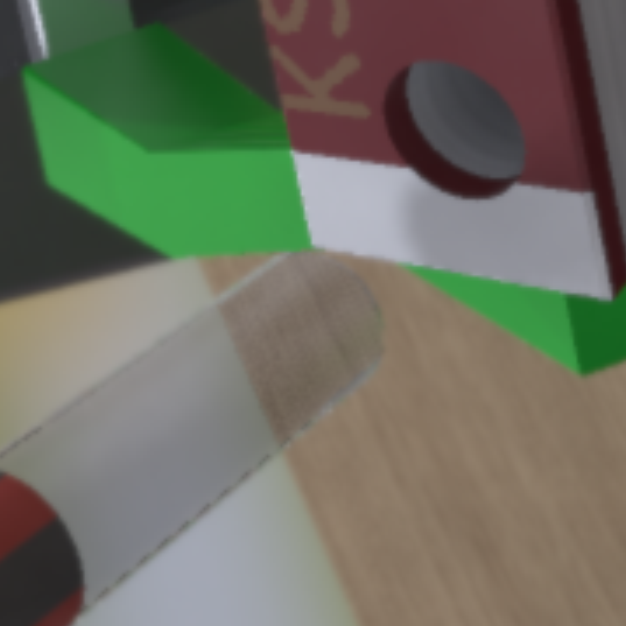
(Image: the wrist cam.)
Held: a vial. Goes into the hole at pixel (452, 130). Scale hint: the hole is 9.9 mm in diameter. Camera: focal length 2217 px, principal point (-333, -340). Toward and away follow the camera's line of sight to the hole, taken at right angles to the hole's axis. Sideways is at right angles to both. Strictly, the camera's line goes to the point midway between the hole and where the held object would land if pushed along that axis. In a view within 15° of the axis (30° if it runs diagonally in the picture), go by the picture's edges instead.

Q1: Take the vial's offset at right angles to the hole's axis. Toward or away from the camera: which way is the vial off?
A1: Away from the camera
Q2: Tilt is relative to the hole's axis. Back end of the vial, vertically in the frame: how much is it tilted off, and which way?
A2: 3°, up
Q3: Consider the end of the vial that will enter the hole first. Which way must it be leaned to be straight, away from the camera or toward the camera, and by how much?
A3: Toward the camera, 8°
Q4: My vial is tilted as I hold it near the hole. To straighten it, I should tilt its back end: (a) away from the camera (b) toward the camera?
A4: a
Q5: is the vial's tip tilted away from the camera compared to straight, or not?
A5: yes
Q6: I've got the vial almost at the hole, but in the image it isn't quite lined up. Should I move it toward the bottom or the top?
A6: top
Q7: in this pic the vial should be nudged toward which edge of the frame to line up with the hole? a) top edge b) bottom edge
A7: a
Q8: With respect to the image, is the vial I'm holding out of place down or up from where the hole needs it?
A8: down
